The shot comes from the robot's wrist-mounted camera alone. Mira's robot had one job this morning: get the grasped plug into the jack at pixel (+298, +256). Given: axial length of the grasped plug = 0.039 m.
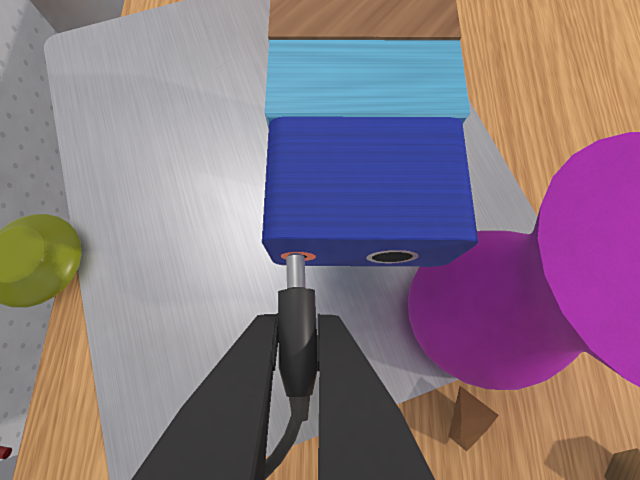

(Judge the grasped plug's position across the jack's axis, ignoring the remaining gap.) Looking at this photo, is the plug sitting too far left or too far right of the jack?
It's sitting too far left.

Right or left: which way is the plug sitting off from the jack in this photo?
left

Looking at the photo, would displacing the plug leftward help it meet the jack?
No

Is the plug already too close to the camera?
Yes

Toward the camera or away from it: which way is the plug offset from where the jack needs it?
Toward

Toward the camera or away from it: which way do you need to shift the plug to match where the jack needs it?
Away

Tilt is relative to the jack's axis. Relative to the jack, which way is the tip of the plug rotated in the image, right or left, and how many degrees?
Left, 3.3 degrees
